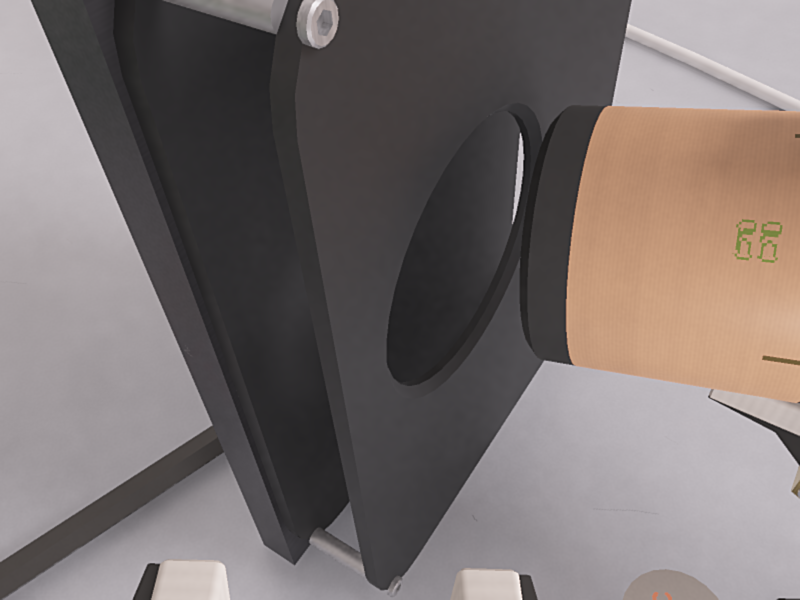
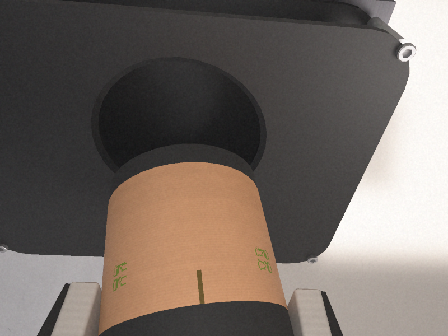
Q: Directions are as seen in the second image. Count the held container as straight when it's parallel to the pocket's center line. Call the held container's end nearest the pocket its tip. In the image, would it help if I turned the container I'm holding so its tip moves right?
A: Yes
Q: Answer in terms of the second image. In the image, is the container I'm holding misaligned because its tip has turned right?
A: No
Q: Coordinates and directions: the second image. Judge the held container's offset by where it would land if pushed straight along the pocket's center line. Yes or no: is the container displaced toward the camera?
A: No
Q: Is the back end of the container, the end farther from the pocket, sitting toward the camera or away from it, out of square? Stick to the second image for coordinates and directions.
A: Away from it
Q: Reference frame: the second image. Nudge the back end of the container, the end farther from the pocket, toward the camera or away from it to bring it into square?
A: Toward the camera
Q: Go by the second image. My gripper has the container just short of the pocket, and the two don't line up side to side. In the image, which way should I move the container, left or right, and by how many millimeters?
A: Left, 3.6 mm
